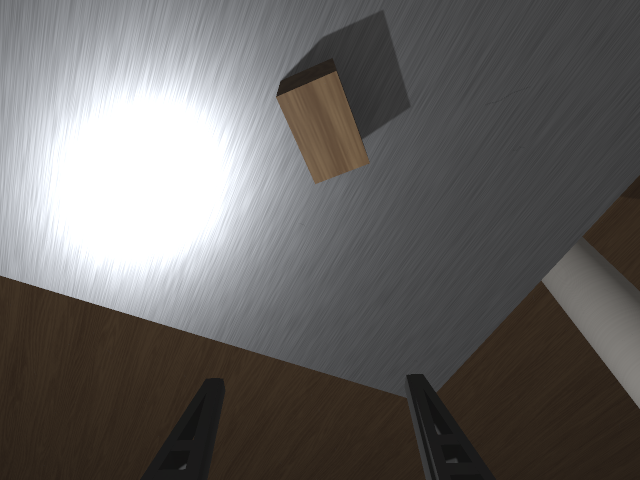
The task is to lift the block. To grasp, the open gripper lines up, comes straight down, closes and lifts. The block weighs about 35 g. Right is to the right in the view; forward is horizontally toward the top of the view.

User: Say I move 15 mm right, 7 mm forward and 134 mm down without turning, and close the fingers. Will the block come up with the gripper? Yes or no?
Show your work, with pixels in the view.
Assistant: Open fingertips: (292, 175) and (387, 174)
Their height above the table: 28 mm
Way in: clear.
The fingers overlap it by 10 mm from their tips.
They meet a corner or a slope.
That's too steep for friction to hold.
Answer: No

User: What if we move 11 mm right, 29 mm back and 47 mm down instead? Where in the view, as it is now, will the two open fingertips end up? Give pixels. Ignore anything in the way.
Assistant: (278, 337) and (402, 335)

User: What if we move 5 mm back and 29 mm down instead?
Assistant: (240, 325) and (387, 322)

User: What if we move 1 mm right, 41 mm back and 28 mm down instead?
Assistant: (252, 393) and (383, 391)

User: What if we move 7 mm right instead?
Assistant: (247, 383) and (427, 380)

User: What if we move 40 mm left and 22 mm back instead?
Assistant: (106, 431) and (273, 427)

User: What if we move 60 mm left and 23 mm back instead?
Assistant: (43, 434) and (210, 430)

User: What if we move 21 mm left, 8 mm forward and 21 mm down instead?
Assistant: (168, 315) and (331, 312)

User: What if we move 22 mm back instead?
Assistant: (233, 430) and (397, 426)
